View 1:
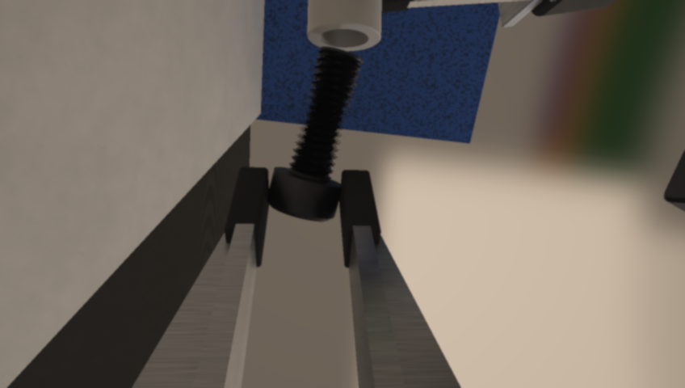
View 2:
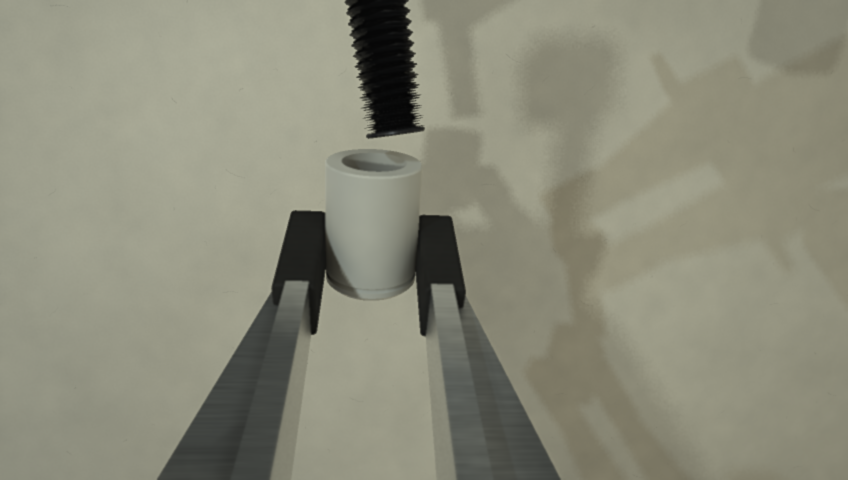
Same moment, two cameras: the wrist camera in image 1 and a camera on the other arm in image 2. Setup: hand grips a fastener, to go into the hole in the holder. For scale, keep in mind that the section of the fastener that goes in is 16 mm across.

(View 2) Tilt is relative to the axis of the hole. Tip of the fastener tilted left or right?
Right
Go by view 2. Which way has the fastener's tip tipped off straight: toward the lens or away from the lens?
Toward the lens, by 13.3°.
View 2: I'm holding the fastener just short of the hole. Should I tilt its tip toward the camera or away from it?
Away from the camera.
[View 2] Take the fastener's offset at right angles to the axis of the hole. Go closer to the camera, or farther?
Closer.
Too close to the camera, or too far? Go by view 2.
Too far.
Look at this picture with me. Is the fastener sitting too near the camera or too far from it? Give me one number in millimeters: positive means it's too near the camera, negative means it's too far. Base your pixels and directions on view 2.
-1.3 mm
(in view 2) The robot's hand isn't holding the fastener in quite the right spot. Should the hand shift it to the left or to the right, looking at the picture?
It should shift it to the left.
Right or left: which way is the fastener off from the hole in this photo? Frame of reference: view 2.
It's off to the right.
